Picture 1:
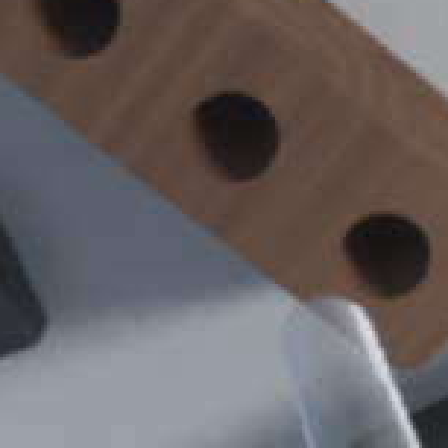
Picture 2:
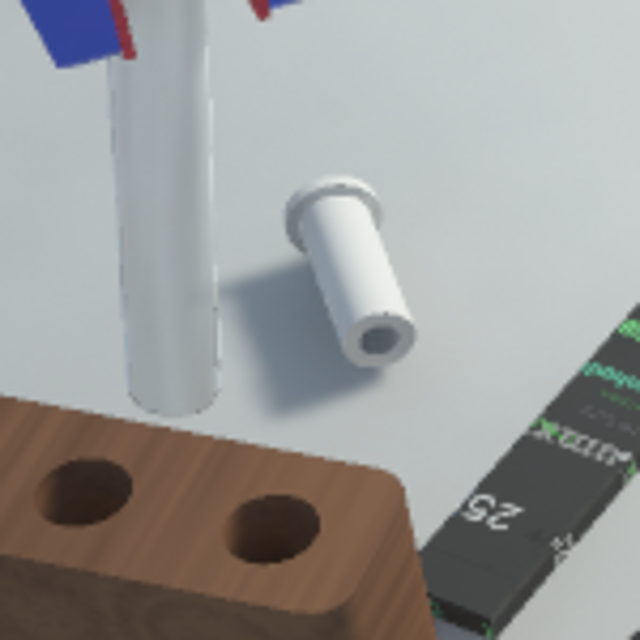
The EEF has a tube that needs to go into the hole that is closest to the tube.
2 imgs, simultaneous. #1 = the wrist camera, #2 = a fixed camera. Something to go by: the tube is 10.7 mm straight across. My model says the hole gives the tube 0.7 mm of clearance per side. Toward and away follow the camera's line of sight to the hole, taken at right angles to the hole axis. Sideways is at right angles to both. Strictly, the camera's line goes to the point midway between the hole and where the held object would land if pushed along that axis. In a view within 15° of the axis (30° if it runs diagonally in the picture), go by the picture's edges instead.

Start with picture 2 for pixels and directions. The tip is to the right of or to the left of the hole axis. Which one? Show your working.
Tip at (174, 390), hole at (271, 529)
Gap along the axis ≈ 27.9 mm
Pushed straight in, it lands at (217, 548)
Its miss has a component of 56.3 px to the left
Scale that way ≈ 8.3 px/mm
Offset = 56.3 / 8.3 = 6.8 mm
=> Left
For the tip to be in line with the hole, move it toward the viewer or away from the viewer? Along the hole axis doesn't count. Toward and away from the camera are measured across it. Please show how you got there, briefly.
Picture 2: tip at (174, 390), hole at (271, 529)
Picture 1: tip at (326, 336), hole at (385, 255)
Let g be the gap along the axis, d the offset away from picture 2's camera, and s the offset to the right in picture 2
s ≈ -6.8 mm
In picture 2 it looks 18.8 mm out along the axis: 0.7 g + 0.71 d + 0.01 s = 18.8
In picture 1 it looks 9.5 mm out along the axis: 0.32 g - 0.94 d + 0.09 s = 9.5
Solving: g = 28.1 mm, d = -1.2 mm
=> Away
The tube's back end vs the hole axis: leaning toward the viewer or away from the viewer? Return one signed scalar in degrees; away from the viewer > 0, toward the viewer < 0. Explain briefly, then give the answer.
If it were straight, the tube would be seen about 47° from end-on
It's seen about 48° from end-on
Its back end leans 48 - 47 = 1° away from the viewer, so its tip points toward the viewer
=> 1
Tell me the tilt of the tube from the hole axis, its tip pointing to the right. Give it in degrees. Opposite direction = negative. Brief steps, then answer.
Tip at (174, 390)
50 mm back along its center line: (157, 55)
If it were straight, that would be at (85, 66)
The difference has a component of 72.4 px to the right
At about 9.53 px/mm, that's 72.4 / 9.53 = 7.6 mm
Its back end leans asin(7.6 / 50) = 9° that way, so its tip points to the left
=> -9
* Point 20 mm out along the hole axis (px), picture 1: (384, 309)
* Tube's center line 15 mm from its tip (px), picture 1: (342, 387)
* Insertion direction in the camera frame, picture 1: [-0.01, -0.38, 0.93]
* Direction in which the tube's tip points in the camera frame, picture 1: [-0.16, -0.38, 0.91]
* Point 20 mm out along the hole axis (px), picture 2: (242, 417)
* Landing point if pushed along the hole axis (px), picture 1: (332, 258)
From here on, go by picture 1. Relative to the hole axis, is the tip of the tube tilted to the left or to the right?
Left
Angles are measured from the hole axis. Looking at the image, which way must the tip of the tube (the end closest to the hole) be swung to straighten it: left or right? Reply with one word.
right
